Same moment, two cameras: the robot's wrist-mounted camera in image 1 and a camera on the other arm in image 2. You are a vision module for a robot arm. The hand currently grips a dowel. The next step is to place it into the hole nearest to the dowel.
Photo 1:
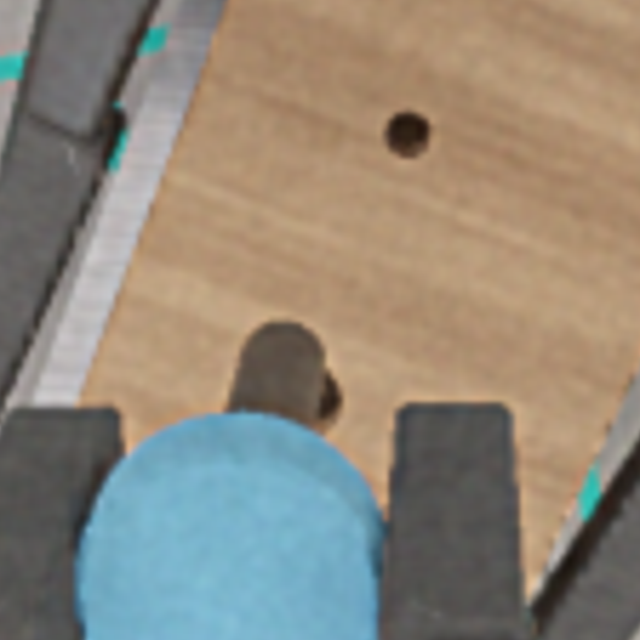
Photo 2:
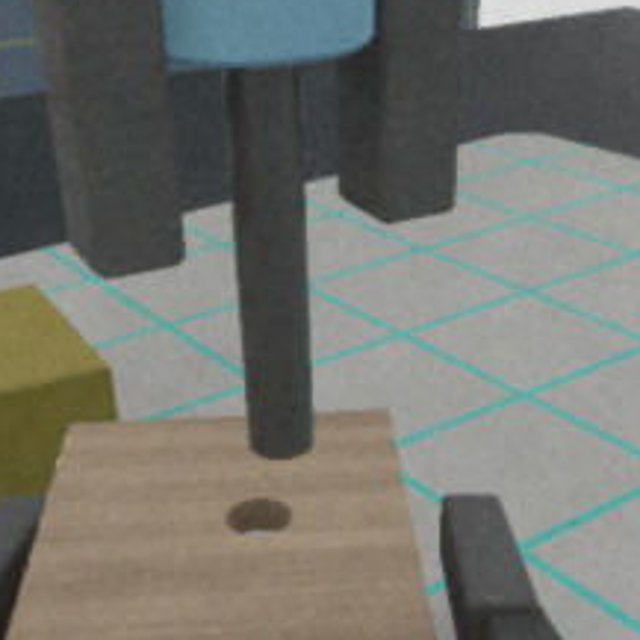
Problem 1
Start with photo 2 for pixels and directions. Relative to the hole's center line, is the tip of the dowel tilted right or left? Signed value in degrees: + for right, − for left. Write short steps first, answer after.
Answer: Tip at (281, 445)
30 mm back along its center line: (263, 102)
If it were straight, that would be at (263, 102)
The difference has a component of 0.0 px left
At about 13.06 px/mm, that's 0.0 / 13.06 = 0.0 mm
Its back end leans asin(0.0 / 30) = 0° that way
Answer: 0

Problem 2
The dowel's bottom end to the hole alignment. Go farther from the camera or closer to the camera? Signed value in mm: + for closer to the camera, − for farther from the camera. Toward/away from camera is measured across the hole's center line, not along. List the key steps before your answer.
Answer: Photo 2: tip at (281, 445), hole at (259, 516)
Photo 1: tip at (283, 359), hole at (296, 400)
Let g be the gap along the axis, d the offset away from photo 2's camera, and s the offset to the right in photo 2
s ≈ 2.6 mm
In photo 2 it looks 6.4 mm out along the axis: 0.84 g + 0.54 d - 0.01 s = 6.4
In photo 1 it looks -2.7 mm out along the axis: 0.34 g + 0.93 d - 0.15 s = -2.7
Solving: g = 12.1 mm, d = -6.9 mm
Answer: -6.9

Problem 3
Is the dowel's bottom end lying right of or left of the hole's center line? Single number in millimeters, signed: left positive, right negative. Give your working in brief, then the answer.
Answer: Tip at (281, 445), hole at (259, 516)
Gap along the axis ≈ 12.0 mm
Pushed straight in, it lands at (287, 552)
Its miss has a component of 26.1 px right
Scale that way ≈ 9.93 px/mm
Offset = 26.1 / 9.93 = 2.6 mm
Answer: -2.6
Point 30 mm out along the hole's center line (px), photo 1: (265, 555)
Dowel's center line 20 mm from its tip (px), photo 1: (260, 460)
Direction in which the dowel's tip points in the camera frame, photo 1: [0.05, -0.38, 0.92]
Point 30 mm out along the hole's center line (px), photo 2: (238, 229)
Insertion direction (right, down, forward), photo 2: [0.04, 0.82, 0.57]
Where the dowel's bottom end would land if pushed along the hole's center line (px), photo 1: (294, 309)
